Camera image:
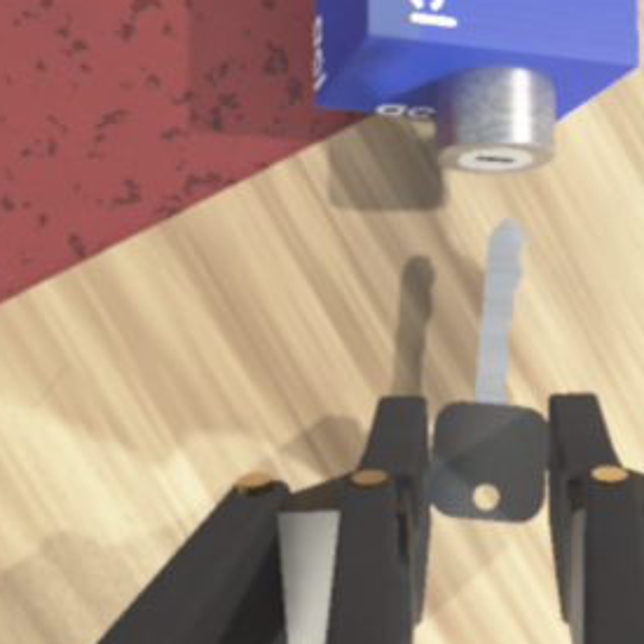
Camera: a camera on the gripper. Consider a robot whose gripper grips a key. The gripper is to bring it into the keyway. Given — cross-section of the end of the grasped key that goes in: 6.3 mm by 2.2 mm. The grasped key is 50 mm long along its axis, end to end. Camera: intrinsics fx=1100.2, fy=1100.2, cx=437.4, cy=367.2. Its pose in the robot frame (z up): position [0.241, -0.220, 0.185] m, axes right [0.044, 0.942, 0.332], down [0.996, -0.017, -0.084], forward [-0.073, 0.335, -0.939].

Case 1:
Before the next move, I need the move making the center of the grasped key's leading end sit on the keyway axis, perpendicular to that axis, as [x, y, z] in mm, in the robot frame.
[-0.1, -3.6, 3.2]
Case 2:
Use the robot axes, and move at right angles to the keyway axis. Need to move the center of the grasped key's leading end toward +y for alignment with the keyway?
no
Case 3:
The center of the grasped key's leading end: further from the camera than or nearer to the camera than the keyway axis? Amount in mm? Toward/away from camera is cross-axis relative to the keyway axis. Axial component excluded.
further, 4.4 mm
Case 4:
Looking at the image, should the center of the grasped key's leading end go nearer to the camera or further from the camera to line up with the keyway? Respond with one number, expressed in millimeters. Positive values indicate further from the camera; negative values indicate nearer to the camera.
-4.4
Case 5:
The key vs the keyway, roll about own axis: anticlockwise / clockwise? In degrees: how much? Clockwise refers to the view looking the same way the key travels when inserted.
Can't tell exactly from this view: probably between 7.0° anticlockwise and 37.0° anticlockwise. A closer look or another angle would help.
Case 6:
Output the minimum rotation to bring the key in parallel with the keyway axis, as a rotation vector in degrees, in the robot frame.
[0, 0, 6]
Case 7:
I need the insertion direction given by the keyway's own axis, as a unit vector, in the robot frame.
[-1.00, 0.03, 0.00]
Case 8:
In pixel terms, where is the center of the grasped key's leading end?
(509, 220)
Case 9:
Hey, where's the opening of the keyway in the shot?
(495, 159)
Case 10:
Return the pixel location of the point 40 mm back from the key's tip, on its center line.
(489, 460)
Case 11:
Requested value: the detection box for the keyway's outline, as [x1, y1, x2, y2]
[473, 155, 517, 163]
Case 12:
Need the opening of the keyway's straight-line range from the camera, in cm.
18.4 cm
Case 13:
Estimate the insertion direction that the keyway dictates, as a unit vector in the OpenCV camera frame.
[-0.01, -1.00, 0.08]
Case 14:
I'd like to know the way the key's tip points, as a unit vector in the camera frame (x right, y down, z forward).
[0.09, -0.99, 0.11]
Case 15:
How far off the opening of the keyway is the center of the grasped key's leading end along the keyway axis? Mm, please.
9.3 mm
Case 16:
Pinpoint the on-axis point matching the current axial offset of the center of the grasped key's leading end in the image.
(496, 215)
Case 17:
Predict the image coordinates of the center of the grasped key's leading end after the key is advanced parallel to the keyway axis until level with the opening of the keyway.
(507, 166)
